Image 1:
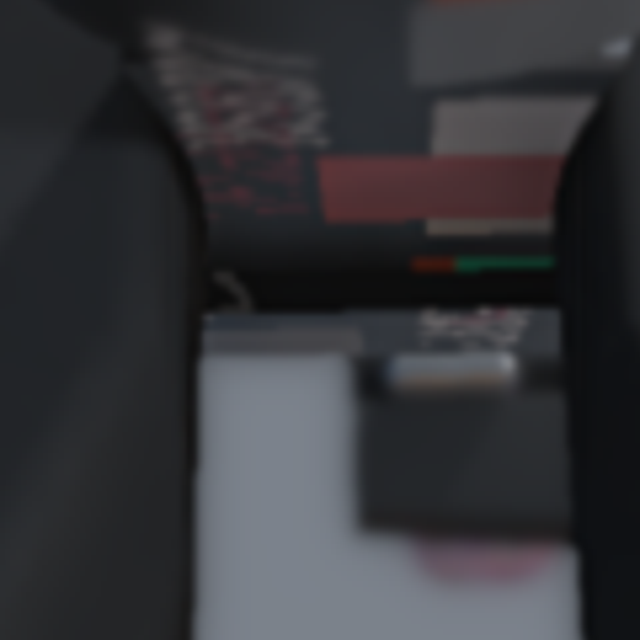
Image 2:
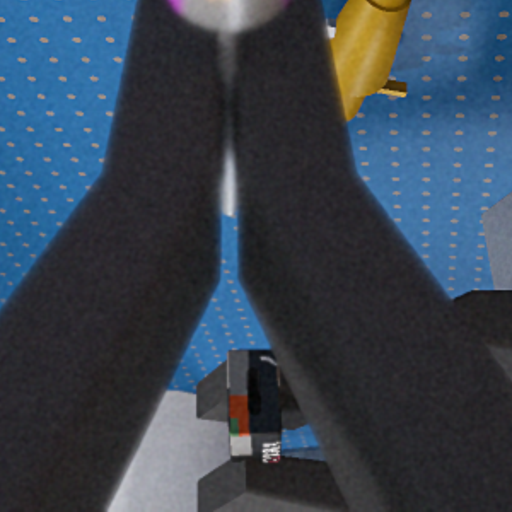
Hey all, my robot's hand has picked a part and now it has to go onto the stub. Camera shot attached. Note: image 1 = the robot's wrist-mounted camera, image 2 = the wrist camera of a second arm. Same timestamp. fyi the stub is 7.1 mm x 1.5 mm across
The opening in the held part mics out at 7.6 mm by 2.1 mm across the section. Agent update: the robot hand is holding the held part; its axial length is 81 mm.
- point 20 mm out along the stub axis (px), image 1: [439, 321]
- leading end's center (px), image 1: [380, 241]
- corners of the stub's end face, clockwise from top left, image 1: [385, 358], [511, 352], [512, 379], [387, 385]
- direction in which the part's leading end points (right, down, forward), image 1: [0.00, 0.17, 0.99]
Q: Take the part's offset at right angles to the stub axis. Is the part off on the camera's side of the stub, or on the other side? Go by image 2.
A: the other side
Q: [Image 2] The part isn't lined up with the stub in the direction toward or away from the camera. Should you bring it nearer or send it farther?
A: Nearer
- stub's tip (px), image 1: [449, 368]
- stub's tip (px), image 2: [229, 184]
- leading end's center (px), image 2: [253, 390]
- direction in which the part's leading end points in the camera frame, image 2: [-0.02, -0.57, -0.82]
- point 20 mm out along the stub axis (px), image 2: [229, 265]
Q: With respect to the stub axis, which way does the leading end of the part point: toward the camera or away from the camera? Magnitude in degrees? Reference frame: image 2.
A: away, 2°
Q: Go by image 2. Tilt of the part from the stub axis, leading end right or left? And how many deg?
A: left, 1°
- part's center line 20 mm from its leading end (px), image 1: [378, 147]
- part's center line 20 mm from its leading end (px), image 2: [254, 431]
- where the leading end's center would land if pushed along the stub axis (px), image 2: [267, 176]
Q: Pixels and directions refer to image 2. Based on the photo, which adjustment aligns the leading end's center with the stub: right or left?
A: left
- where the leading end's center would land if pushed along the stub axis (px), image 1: [436, 437]
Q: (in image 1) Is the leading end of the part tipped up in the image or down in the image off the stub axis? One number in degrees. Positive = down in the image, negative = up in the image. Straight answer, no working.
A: -1
